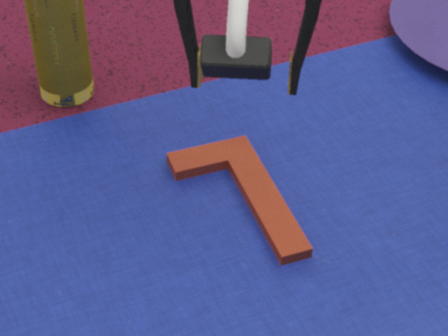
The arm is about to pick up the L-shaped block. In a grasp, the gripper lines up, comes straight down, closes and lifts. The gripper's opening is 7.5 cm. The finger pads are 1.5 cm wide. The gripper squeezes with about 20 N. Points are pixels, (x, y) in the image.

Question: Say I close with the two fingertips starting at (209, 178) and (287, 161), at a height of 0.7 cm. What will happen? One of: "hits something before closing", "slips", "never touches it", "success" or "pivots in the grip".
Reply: success
